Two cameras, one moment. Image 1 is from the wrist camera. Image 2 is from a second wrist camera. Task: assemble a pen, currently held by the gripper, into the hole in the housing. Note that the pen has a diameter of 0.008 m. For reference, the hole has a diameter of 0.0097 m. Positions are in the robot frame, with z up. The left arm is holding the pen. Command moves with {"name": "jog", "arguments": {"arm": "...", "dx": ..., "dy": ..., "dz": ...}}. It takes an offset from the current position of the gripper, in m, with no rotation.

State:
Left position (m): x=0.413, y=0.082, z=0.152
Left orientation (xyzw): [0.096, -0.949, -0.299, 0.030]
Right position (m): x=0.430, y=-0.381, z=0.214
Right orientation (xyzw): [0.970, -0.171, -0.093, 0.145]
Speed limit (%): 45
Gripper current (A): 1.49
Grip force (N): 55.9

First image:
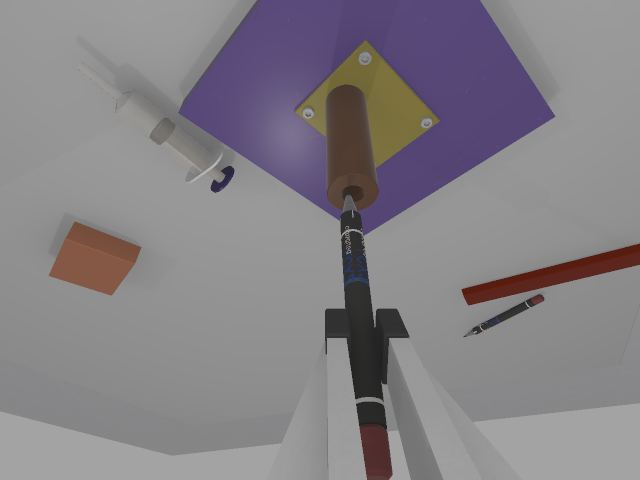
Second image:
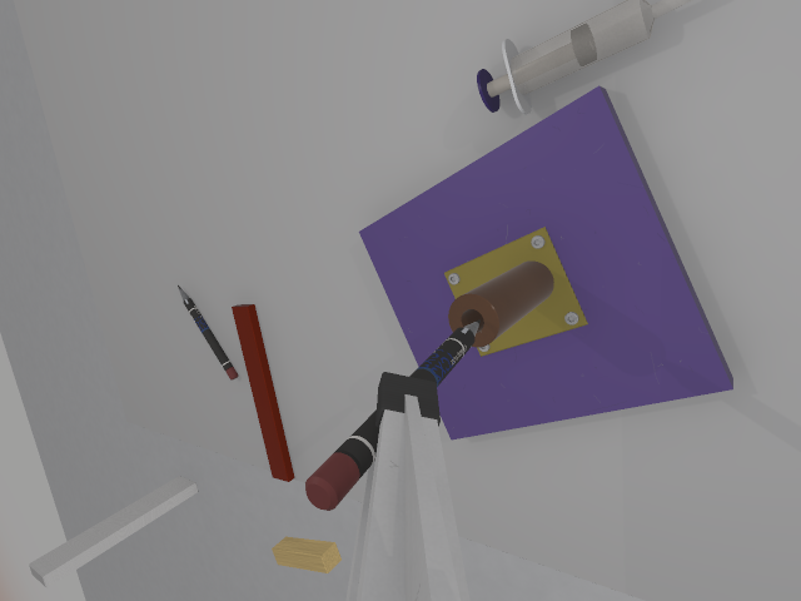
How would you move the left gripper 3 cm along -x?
{"name": "jog", "arguments": {"arm": "left", "dx": -0.030, "dy": 0.000, "dz": 0.000}}
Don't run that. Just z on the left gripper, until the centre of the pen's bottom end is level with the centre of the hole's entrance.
{"name": "jog", "arguments": {"arm": "left", "dx": 0.000, "dy": 0.000, "dz": -0.001}}
